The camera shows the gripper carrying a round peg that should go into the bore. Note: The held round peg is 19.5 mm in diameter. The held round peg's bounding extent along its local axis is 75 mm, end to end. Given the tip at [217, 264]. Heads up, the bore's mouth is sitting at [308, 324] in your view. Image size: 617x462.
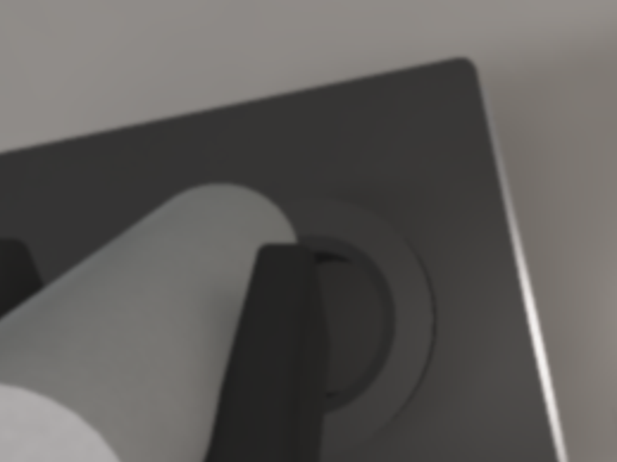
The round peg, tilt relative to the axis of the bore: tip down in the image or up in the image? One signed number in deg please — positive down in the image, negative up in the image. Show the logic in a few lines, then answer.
Tip at [217, 264]
50 mm back along its center line: [95, 405]
If it were straight, that would be at [72, 226]
The difference has a component of 180.0 px down in the image
At about 13.34 px/mm, that's 180.0 / 13.34 = 13.5 mm
Its rear end leans asin(13.5 / 50) = 16° that way, so its tip points up in the image
=> -16

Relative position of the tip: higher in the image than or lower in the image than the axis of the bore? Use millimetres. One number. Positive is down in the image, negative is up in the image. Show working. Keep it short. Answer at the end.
Tip at [217, 264], bore at [308, 324]
Gap along the axis ≈ 20.3 mm
Pushed straight in, it lands at [251, 273]
Its miss has a component of 51.0 px up in the image
Scale that way ≈ 7.55 px/mm
Offset = 51.0 / 7.55 = 6.8 mm
=> -6.8

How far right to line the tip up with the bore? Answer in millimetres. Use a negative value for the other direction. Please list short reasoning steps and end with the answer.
Tip at [217, 264], bore at [308, 324]
Gap along the axis ≈ 20.3 mm
Pushed straight in, it lands at [251, 273]
Its miss has a component of 59.9 px left
Scale that way ≈ 7.32 px/mm
Offset = 59.9 / 7.32 = 8.2 mm
=> 8.2

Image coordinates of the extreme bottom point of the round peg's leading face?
[214, 345]
